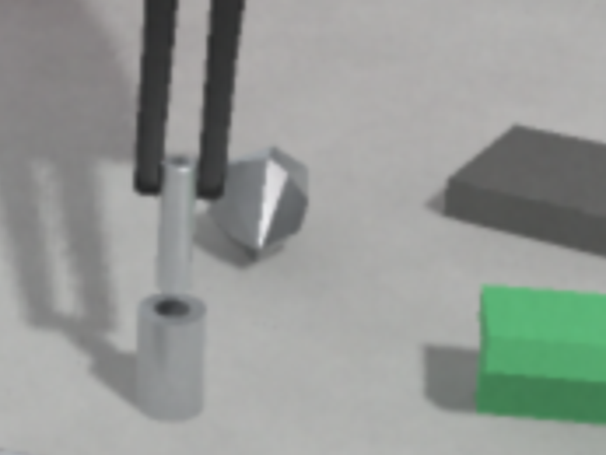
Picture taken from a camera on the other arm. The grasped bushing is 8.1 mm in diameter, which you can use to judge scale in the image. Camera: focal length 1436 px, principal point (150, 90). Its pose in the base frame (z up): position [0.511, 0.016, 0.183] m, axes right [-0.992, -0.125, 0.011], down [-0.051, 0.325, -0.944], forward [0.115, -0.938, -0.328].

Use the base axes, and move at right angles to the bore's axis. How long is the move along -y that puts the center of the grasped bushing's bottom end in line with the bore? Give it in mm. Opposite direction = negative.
0
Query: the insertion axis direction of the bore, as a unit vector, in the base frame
[0.00, 0.00, -1.00]
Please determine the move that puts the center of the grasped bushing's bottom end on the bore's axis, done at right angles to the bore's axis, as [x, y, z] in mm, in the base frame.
[0.0, 0.3, 0.0]
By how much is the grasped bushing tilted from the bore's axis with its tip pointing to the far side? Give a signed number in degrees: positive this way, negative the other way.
0
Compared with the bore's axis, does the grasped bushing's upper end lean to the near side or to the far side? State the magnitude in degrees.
0 deg
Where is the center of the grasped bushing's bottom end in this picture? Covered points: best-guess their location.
(172, 286)
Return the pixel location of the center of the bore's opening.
(172, 308)
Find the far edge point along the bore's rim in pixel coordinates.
(172, 299)
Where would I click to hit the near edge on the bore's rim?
(171, 317)
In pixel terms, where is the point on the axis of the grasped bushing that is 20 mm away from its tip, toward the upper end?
(177, 206)
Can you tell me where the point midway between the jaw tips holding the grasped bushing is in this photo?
(178, 192)
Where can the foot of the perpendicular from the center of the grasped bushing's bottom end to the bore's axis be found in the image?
(172, 286)
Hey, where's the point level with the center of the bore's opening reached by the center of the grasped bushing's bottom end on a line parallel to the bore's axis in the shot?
(172, 307)
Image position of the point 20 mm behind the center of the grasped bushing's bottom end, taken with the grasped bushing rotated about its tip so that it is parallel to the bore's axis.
(174, 206)
